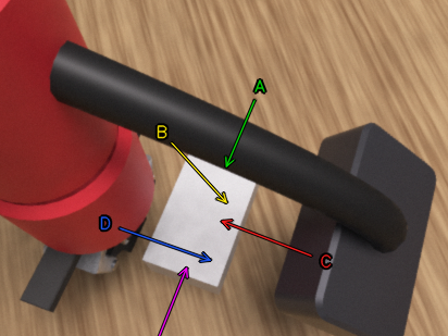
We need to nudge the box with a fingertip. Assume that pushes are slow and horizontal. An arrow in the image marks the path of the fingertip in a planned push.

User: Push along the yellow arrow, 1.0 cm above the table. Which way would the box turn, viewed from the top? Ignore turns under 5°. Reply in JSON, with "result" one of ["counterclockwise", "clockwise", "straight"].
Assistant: {"result": "clockwise"}
